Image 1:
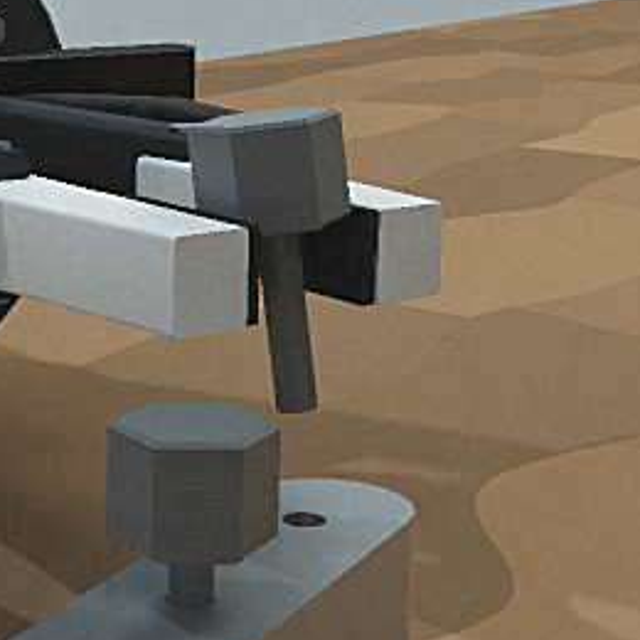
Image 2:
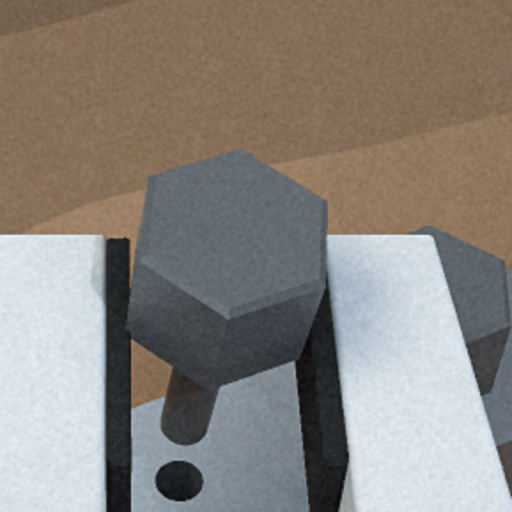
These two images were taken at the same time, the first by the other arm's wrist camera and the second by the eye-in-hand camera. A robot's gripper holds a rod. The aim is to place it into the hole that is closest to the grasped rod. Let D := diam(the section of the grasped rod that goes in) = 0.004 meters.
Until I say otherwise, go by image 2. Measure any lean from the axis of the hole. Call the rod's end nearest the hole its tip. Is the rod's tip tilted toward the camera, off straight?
No.
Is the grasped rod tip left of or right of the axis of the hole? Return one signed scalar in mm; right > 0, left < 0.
0.1
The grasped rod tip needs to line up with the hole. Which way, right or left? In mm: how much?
left, 0.1 mm
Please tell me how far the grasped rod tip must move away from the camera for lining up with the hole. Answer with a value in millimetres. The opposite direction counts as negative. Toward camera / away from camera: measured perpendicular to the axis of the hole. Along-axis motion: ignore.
1.4
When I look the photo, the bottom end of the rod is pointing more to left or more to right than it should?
left
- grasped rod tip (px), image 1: x=297, y=408
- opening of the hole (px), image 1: x=304, y=519
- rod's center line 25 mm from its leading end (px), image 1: x=266, y=150
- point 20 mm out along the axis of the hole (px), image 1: x=310, y=316
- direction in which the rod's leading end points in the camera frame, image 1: [0.12, 0.99, 0.11]
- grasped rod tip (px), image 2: x=183, y=423
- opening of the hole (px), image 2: x=179, y=480
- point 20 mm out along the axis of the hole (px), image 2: x=186, y=342
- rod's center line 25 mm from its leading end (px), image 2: x=229, y=253
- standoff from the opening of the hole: 10.7 mm
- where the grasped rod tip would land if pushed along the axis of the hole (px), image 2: x=180, y=493
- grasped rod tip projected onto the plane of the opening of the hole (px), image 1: x=294, y=515
